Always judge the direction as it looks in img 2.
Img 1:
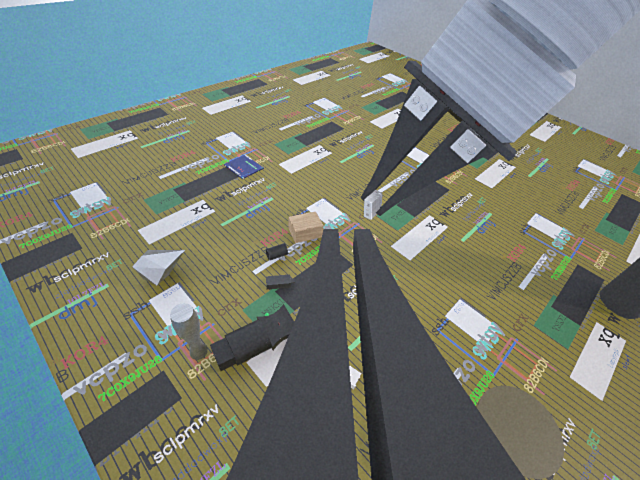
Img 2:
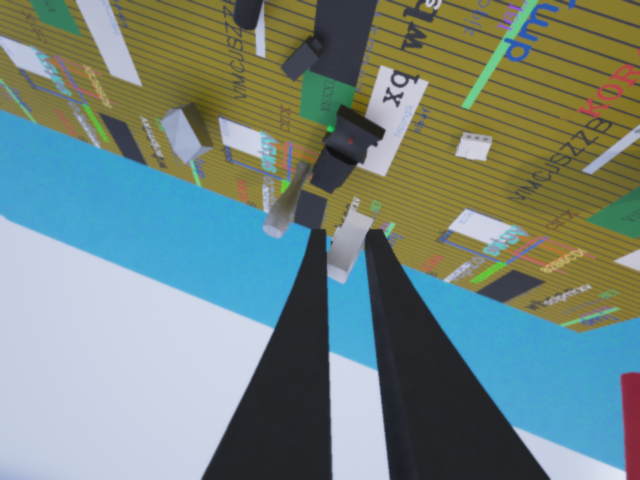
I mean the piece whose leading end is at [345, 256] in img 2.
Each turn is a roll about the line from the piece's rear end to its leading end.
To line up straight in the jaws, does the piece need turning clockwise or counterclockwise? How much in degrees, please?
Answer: 27° counterclockwise
